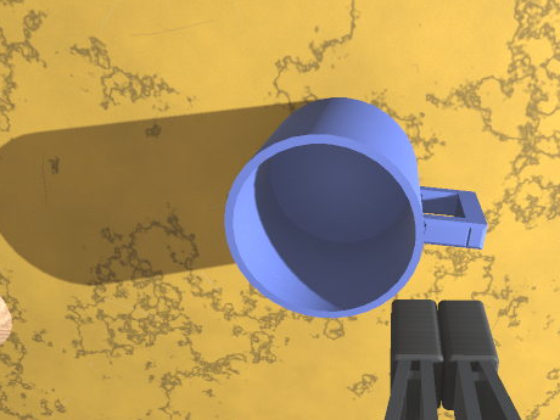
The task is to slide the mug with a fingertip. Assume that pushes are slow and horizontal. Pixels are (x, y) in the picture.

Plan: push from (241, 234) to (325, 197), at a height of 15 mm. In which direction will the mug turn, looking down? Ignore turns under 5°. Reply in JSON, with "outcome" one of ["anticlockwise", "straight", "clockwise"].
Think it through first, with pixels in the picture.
In the picture, it goes mostly right.
The center of mass is at (347, 198). Projected to the push's height, it's at (350, 187).
The push's line passes through the center of mass.
Pushing right, through the center of mass, slides it with almost no turn.
Answer: {"outcome": "straight"}
